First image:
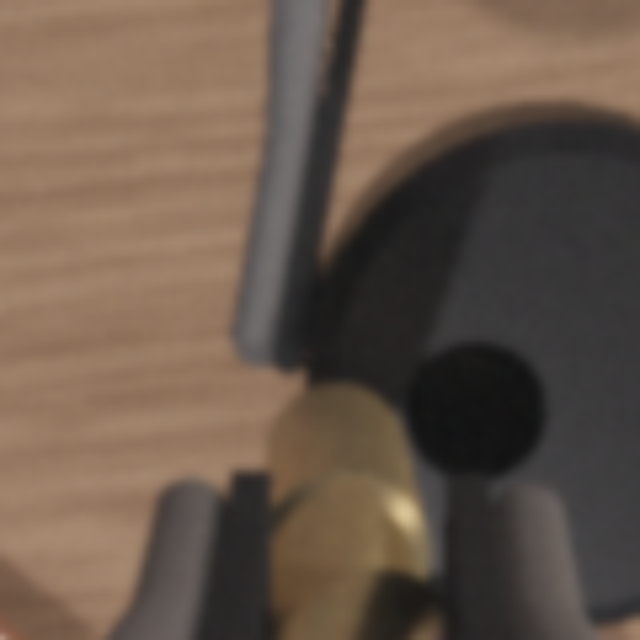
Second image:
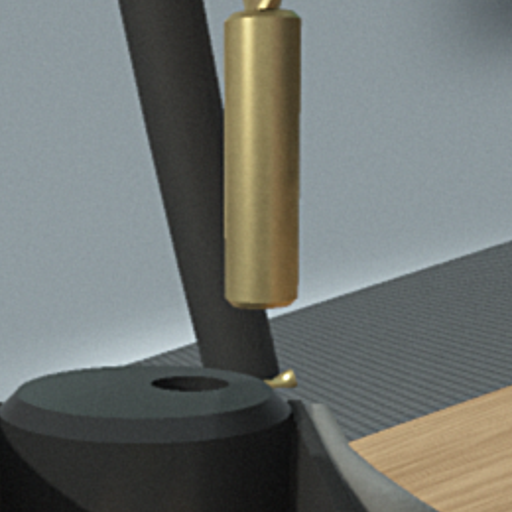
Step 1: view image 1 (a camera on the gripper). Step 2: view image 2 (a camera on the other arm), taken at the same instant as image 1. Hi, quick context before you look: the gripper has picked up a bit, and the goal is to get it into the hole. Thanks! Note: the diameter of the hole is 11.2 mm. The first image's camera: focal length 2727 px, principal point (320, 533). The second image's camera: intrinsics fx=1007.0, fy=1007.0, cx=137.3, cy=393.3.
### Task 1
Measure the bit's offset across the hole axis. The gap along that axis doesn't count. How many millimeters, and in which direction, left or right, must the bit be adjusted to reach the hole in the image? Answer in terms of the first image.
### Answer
10.7 mm, right
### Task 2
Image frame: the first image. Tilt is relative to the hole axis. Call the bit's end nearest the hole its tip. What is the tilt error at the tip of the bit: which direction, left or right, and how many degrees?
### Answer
Left, 2°
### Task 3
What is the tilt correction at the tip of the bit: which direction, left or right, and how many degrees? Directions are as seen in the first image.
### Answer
Right, 2°
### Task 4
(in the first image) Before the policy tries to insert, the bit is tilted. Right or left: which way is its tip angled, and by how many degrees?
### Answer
Left, 2 degrees
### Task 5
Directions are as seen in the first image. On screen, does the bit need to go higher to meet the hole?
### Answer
Yes
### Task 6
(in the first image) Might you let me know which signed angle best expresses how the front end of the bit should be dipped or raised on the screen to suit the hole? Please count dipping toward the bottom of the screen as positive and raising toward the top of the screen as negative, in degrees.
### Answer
-2°
